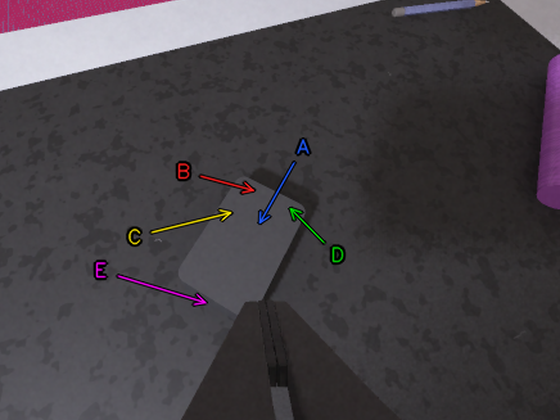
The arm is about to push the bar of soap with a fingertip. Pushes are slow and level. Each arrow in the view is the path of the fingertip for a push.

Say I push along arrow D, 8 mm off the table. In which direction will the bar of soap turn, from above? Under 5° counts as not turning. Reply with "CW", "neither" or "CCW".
CCW
